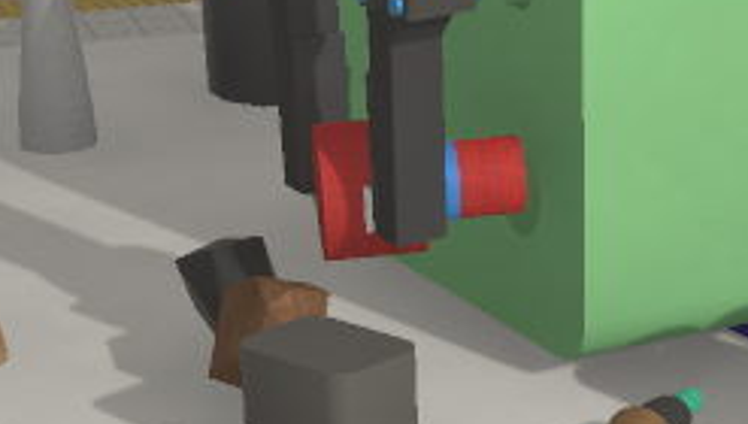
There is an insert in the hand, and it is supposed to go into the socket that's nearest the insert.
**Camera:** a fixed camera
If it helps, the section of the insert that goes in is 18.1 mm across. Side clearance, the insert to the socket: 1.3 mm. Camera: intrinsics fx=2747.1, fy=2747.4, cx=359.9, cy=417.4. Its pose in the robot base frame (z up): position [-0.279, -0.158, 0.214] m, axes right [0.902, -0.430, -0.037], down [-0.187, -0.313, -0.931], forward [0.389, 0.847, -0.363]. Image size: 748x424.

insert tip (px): [520, 173]
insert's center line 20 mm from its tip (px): [434, 181]
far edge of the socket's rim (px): [499, 195]
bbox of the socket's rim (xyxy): [498, 149, 540, 235]
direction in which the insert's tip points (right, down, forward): [0.99, -0.10, 0.06]
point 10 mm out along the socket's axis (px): [481, 199]
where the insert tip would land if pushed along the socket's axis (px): [532, 171]
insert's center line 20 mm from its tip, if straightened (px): [443, 186]

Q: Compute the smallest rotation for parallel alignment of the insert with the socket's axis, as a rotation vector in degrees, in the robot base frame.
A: [0, 2, 20]

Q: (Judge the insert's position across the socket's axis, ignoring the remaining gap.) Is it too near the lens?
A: Yes

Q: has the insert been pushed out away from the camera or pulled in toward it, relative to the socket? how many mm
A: pulled in toward the camera, 8.4 mm

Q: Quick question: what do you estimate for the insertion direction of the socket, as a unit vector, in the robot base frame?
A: [1.00, 0.00, 0.00]

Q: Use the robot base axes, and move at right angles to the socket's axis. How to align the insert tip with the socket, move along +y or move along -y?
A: +y

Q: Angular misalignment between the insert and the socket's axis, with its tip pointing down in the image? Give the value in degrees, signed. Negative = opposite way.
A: +4

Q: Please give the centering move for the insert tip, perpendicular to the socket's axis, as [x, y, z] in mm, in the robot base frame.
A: [0.0, 6.6, -6.8]

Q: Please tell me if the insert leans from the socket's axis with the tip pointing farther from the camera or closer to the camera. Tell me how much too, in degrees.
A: 20° closer

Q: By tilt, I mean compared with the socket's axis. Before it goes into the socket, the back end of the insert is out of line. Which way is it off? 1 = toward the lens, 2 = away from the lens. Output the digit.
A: 2

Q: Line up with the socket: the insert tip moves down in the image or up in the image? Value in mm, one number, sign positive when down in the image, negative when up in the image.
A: +4.3

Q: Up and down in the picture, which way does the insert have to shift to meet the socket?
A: Down
